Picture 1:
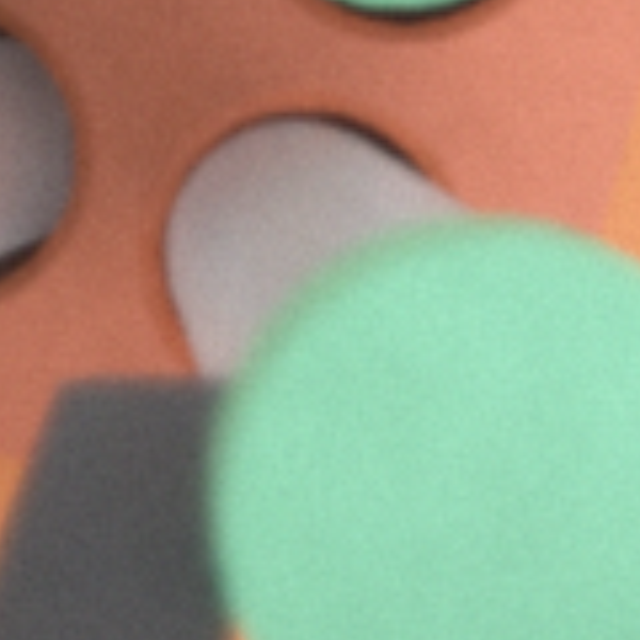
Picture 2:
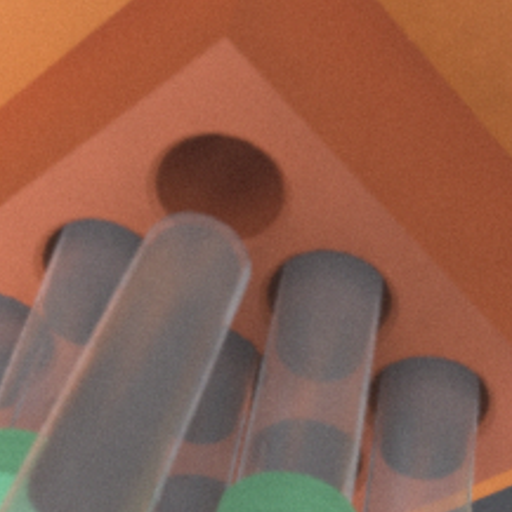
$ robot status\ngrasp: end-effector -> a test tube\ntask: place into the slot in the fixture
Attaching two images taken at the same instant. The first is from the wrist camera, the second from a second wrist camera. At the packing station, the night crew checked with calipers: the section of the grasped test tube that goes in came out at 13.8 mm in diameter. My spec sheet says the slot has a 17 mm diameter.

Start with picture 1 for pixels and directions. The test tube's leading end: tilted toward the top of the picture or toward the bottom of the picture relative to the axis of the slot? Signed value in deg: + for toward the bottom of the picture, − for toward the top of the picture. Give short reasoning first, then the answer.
Leading end at (294, 249)
50 mm back along its center line: (390, 370)
If it were straight, that would be at (240, 319)
The difference has a component of 51.9 px toward the bottom of the picture
At about 25.83 px/mm, that's 51.9 / 25.83 = 2.0 mm
Its back end leans asin(2.0 / 50) = 2° that way, so its leading end points toward the top of the picture
=> -2
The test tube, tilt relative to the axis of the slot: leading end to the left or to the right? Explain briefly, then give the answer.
Leading end at (294, 249)
50 mm back along its center line: (390, 370)
If it were straight, that would be at (240, 319)
The difference has a component of 148.6 px to the right
At about 25.89 px/mm, that's 148.6 / 25.89 = 5.7 mm
Its back end leans asin(5.7 / 50) = 7° that way, so its leading end points to the left
=> left
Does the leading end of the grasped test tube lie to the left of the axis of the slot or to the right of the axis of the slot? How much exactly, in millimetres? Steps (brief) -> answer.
Leading end at (294, 249), slot at (303, 255)
Gap along the axis ≈ 12.2 mm
Pushed straight in, it lands at (302, 238)
Its miss has a component of 0.8 px to the left
Scale that way ≈ 17.32 px/mm
Offset = 0.8 / 17.32 = 0.0 mm
=> 0.0 mm
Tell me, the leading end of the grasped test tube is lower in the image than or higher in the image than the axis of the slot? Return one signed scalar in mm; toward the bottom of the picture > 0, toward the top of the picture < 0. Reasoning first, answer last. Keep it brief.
Leading end at (294, 249), slot at (303, 255)
Gap along the axis ≈ 12.2 mm
Pushed straight in, it lands at (302, 238)
Its miss has a component of 17.2 px toward the top of the picture
Scale that way ≈ 17.34 px/mm
Offset = 17.2 / 17.34 = 1.0 mm
=> -1.0
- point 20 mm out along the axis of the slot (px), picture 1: (288, 277)
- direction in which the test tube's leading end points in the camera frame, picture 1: [-0.11, -0.16, 0.98]
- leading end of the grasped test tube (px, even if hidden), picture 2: (197, 257)
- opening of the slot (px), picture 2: (218, 194)
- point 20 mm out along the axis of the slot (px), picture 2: (190, 292)
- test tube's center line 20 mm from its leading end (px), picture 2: (153, 350)
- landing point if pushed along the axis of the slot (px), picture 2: (214, 199)
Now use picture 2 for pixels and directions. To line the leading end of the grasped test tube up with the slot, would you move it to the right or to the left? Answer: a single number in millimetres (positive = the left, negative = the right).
-0.3
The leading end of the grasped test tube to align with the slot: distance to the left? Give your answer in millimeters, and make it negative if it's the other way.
-0.3
